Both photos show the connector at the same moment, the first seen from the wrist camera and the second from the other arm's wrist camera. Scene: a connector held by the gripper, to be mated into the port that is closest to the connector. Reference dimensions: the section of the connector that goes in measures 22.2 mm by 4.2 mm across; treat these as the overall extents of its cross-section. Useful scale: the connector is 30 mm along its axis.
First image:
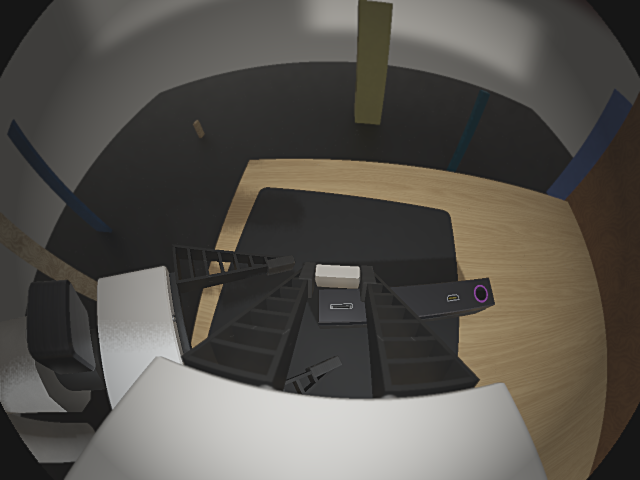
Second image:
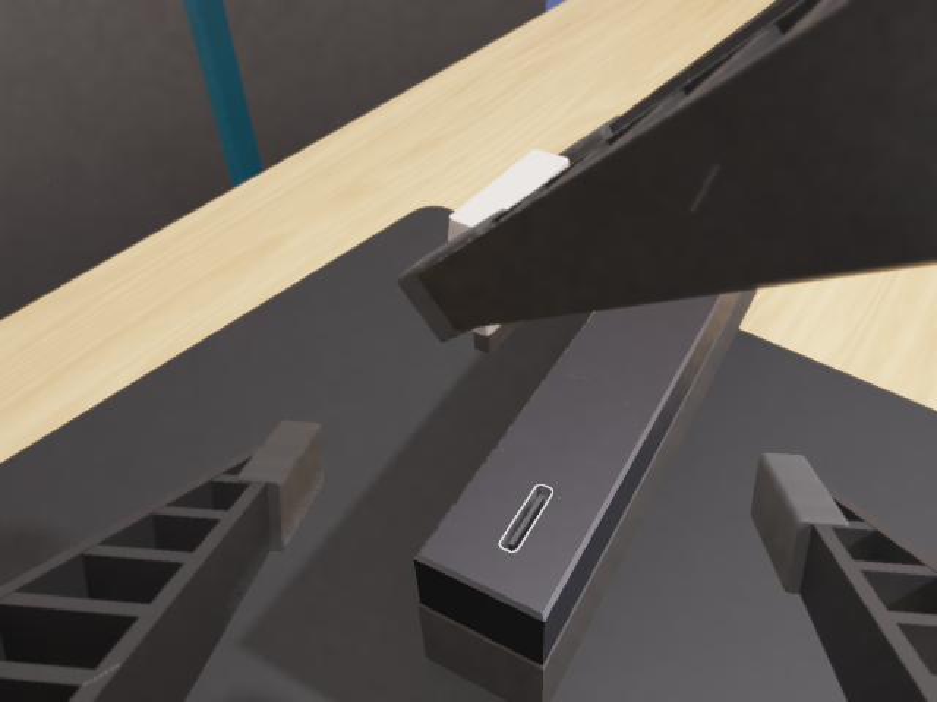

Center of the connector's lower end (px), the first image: (337, 285)
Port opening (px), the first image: (341, 306)
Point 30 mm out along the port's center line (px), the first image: (342, 299)
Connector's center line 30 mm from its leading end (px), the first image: (337, 271)
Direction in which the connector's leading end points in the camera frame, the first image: [0.08, 0.47, 0.88]
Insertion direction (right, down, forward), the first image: [0.05, 0.49, 0.87]
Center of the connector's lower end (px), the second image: (512, 319)
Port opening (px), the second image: (526, 517)
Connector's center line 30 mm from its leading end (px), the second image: (511, 188)
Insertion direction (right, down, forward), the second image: [0.04, 0.75, 0.66]
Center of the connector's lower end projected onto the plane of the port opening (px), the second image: (514, 531)
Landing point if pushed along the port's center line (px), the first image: (335, 305)
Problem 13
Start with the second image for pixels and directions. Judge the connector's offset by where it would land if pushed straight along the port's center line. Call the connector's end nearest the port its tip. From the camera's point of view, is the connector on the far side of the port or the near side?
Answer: The near side
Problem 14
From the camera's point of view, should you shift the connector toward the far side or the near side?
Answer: The far side
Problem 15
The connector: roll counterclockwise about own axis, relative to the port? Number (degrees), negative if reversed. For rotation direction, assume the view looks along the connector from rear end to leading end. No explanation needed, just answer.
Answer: -5
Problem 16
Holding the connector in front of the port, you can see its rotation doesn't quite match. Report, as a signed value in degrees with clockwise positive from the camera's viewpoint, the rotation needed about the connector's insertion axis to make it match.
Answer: -5 degrees
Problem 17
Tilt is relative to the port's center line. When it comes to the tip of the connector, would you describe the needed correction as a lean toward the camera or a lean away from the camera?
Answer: Toward
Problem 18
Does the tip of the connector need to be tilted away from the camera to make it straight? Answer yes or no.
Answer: no
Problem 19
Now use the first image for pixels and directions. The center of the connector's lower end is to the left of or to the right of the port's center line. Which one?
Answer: Left
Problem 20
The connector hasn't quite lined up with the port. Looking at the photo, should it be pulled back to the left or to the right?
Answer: It should be pulled back to the right.
